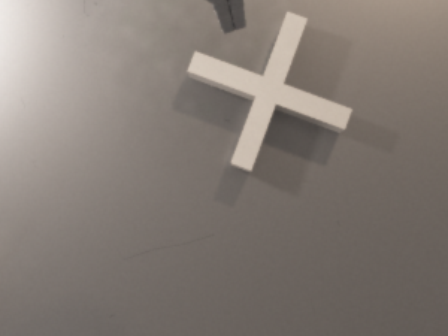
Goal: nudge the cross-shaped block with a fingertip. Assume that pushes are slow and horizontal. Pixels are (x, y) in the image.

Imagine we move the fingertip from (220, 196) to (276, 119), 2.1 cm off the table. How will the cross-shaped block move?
It slides, and turns counterclockwise by about 15° (seen from above).
